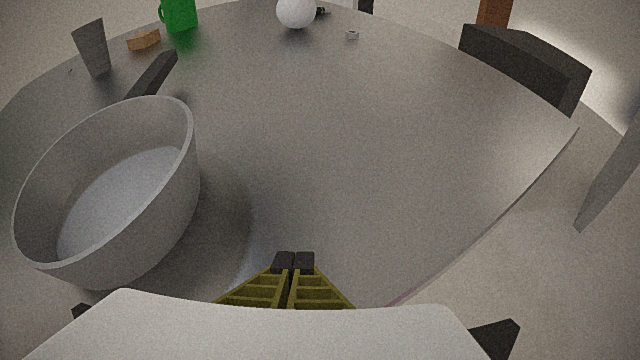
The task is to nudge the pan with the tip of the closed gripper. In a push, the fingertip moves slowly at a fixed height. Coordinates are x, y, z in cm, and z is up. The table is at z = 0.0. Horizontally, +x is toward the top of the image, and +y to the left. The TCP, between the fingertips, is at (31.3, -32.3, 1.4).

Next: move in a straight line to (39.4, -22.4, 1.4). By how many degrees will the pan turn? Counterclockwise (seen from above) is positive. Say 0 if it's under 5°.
13
